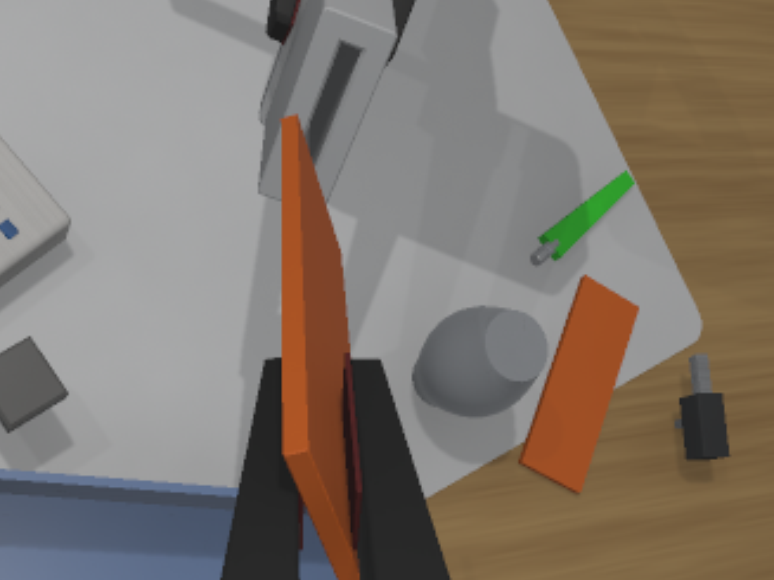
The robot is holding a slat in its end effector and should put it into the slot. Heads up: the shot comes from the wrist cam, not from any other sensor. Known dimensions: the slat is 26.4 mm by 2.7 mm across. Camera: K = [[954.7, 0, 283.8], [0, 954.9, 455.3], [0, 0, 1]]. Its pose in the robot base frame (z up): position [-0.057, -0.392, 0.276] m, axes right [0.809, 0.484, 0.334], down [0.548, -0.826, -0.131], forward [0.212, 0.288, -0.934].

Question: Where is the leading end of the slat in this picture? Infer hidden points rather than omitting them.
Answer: [312, 188]
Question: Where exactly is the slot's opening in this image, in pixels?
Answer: [323, 118]
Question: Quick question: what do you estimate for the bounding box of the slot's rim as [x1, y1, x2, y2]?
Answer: [288, 43, 361, 186]
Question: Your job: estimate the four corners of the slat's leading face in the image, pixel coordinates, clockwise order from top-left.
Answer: [281, 118], [297, 113], [341, 252], [326, 256]
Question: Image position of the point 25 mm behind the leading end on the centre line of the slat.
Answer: [317, 268]
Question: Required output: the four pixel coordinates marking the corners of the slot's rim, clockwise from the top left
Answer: [340, 43], [361, 51], [307, 186], [288, 180]
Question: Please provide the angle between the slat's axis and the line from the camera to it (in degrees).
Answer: 27
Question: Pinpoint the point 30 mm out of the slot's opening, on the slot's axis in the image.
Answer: [322, 199]
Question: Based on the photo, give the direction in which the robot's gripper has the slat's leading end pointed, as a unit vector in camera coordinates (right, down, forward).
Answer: [0.00, -0.68, 0.73]
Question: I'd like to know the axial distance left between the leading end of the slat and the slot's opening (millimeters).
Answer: 24.3
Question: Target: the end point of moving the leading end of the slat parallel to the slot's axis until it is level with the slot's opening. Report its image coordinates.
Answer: [314, 125]
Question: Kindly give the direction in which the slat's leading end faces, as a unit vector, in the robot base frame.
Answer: [-0.22, 0.77, -0.60]
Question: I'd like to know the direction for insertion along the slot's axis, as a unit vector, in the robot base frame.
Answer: [-0.20, 0.80, -0.57]
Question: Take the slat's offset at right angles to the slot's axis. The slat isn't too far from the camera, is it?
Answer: Yes, it is.
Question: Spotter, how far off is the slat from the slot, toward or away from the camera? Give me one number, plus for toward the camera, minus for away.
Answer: -1.2 mm
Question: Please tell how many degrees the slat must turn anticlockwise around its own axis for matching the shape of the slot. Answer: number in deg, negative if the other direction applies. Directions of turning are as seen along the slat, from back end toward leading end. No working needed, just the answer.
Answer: -37
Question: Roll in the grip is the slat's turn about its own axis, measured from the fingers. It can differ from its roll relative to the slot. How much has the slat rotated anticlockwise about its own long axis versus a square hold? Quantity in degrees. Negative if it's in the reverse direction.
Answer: 18
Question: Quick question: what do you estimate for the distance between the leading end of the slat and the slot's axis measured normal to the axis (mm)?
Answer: 2.0
